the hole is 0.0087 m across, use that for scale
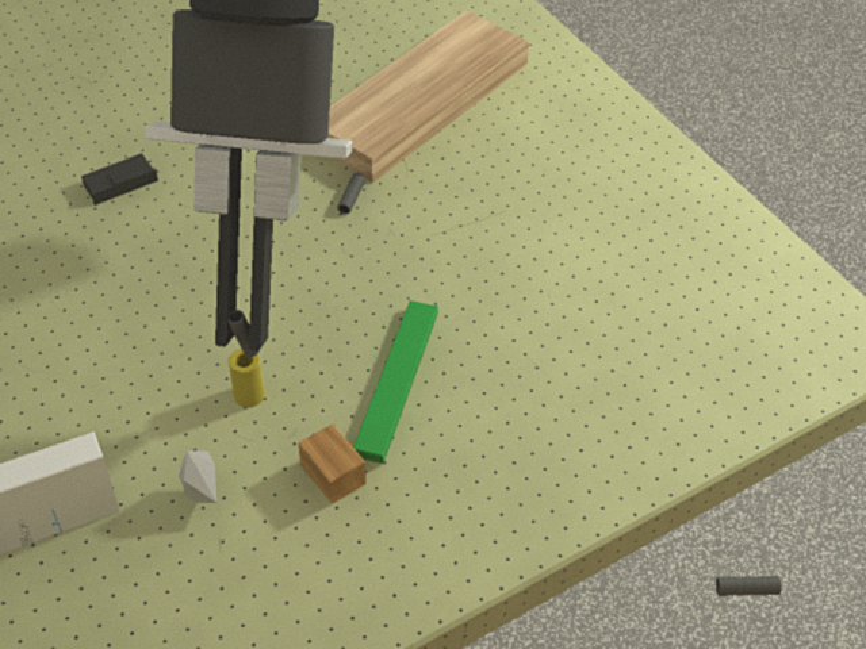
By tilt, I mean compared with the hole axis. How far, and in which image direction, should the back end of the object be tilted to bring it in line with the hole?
11° to the right

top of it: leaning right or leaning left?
left

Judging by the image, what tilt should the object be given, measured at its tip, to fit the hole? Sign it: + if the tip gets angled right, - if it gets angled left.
-11°

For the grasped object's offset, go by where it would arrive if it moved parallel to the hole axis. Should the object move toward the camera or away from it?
away

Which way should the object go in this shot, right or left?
It should go left.
